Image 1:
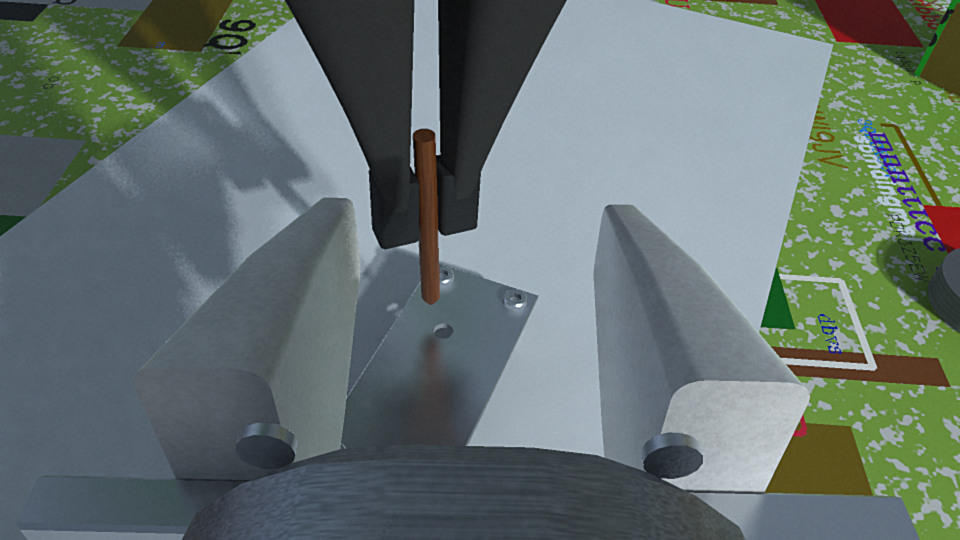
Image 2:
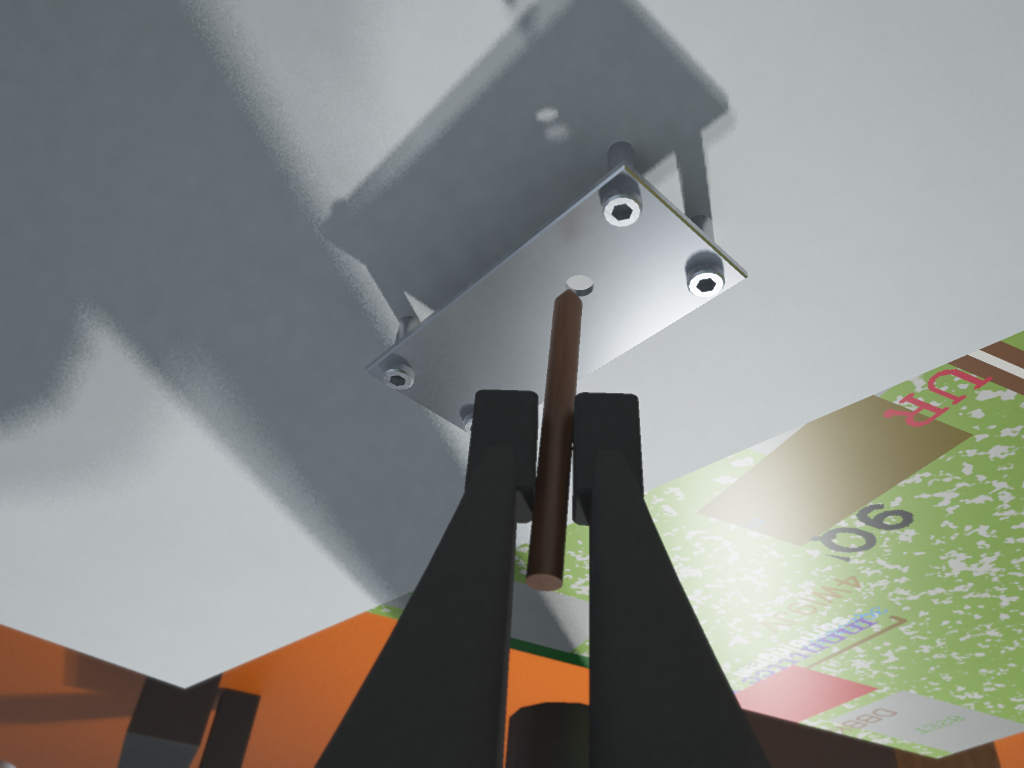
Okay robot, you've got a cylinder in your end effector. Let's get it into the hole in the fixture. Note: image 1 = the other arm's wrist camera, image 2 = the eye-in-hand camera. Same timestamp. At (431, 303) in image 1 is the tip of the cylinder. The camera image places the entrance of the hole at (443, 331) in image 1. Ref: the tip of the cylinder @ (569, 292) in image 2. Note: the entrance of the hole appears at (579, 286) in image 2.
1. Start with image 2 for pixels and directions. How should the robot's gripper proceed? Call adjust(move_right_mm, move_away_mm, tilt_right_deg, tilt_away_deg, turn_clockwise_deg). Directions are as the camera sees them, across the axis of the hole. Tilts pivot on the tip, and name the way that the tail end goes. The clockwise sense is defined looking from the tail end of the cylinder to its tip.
adjust(1.9, 4.9, 1, -1, 0)
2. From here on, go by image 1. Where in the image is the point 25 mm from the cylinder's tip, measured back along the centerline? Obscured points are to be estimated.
(428, 238)
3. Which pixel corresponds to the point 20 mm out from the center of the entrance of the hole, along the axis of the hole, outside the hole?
(443, 281)
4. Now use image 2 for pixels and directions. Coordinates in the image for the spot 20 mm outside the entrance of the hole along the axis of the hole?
(576, 364)
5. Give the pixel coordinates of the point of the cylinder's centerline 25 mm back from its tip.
(559, 400)
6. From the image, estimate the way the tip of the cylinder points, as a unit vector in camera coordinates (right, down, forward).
[0.10, -0.76, 0.64]
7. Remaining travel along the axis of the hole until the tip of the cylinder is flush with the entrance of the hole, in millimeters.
7.1 mm
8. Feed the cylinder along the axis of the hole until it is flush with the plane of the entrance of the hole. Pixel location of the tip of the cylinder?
(570, 265)
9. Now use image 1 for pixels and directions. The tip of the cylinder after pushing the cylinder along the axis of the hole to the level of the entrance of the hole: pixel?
(431, 320)
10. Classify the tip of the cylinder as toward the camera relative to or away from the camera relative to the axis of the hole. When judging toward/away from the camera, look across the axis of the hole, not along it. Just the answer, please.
Away
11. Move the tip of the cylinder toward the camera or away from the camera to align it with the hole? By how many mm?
Toward, 4.0 mm
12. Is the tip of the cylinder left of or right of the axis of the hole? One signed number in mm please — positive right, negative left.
-3.4
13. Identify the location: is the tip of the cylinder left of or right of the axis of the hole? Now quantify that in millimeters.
Left, 3.4 mm
